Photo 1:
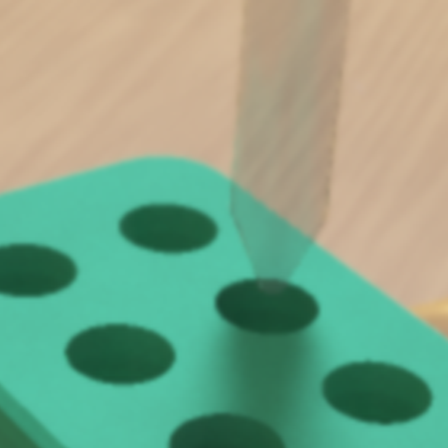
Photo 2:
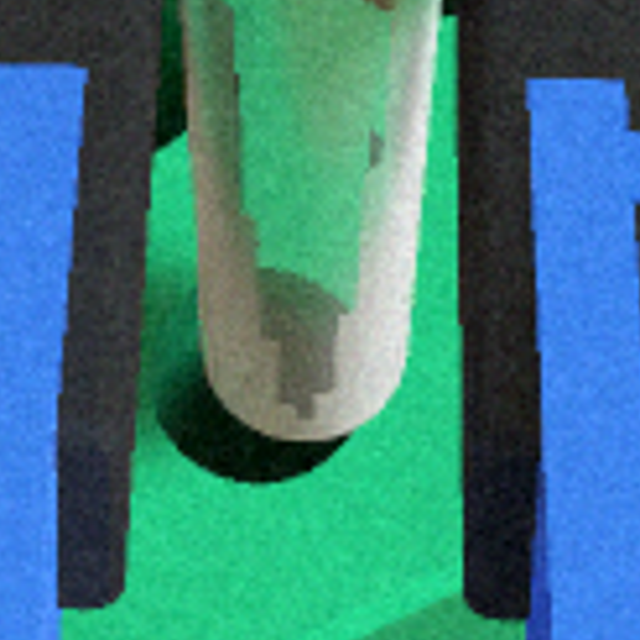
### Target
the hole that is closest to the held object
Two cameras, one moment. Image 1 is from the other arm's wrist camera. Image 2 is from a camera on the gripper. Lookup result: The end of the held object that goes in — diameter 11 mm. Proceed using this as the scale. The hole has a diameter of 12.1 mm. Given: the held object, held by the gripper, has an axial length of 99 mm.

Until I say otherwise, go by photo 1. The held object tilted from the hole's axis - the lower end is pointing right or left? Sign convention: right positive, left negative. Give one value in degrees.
0
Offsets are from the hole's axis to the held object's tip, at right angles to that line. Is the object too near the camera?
No
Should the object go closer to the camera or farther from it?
Closer
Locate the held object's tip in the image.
(271, 286)
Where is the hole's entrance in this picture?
(267, 305)
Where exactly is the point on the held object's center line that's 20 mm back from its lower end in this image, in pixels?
(286, 127)
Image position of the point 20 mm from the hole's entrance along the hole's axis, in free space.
(282, 145)
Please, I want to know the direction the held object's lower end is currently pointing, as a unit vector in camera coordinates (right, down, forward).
[-0.07, 0.76, 0.64]
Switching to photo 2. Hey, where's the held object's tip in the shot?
(303, 387)
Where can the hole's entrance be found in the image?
(258, 374)
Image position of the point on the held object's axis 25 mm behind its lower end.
(305, 256)
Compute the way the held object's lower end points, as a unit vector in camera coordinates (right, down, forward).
[0.00, 0.38, 0.92]
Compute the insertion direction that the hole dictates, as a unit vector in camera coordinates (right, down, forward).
[-0.01, 0.38, 0.93]
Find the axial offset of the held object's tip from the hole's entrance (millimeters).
0.9
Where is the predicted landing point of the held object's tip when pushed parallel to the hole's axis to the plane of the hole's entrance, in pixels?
(303, 391)
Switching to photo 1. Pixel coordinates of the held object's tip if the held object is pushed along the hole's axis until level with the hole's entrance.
(271, 293)
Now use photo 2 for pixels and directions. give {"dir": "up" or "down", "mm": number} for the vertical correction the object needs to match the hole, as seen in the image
{"dir": "up", "mm": 1.0}
